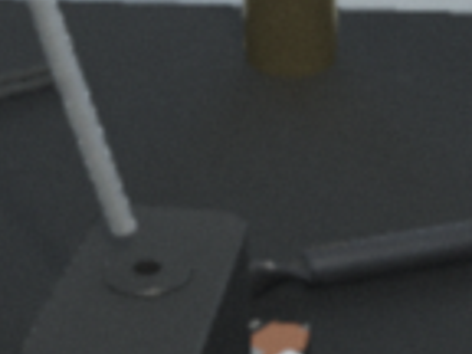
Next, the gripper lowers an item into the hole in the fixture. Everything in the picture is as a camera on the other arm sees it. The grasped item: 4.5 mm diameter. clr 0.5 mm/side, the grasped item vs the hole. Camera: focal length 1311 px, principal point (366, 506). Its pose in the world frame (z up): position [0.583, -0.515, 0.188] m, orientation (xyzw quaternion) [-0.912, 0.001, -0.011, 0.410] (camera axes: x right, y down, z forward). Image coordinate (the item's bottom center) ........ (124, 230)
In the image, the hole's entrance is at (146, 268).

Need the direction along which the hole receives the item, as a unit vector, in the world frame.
[0.00, 0.00, -1.00]
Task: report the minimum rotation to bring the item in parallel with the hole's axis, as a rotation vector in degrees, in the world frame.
[7, 14, 0]
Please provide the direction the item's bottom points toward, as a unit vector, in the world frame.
[0.25, -0.12, -0.96]
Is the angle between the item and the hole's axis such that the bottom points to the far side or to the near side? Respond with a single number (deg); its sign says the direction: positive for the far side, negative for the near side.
-10
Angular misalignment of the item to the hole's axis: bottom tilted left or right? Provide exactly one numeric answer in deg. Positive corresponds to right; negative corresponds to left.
13
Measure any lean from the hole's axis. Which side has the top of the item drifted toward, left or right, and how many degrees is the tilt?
Left, 13°
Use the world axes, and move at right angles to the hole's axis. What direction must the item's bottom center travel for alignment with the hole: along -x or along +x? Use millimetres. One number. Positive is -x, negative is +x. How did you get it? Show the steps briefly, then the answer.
Move right ≈ 3.3 mm, along [0.98, 0.17, 0.00]
Move to the far side ≈ -6.0 mm, along [-0.17, 0.98, 0.00]
x: 3.3 × 0.98 + -6.0 × -0.17 = 4.3 mm
Answer: -4.3
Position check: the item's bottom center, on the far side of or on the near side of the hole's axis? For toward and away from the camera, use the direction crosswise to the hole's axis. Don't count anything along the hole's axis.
far side
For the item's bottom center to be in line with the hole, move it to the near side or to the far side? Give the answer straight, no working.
near side
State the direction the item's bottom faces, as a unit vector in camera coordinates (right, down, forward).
[0.23, 0.80, 0.55]
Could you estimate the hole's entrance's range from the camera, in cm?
24.8 cm
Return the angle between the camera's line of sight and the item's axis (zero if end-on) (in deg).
71°
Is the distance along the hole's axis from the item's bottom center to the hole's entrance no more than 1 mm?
no
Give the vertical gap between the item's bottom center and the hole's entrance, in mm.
4.8 mm
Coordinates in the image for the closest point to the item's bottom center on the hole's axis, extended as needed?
(144, 245)
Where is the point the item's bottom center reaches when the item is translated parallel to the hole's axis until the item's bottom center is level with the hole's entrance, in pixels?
(126, 252)
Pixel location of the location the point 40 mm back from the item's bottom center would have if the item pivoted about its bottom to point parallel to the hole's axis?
(98, 13)
